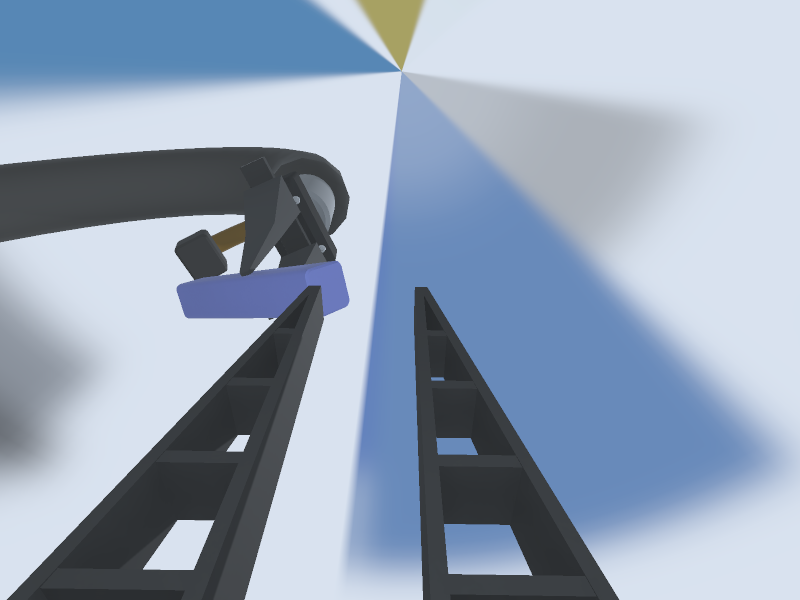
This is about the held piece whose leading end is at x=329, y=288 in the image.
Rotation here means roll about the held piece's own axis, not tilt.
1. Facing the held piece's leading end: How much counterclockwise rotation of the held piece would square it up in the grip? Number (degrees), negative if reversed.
17.7
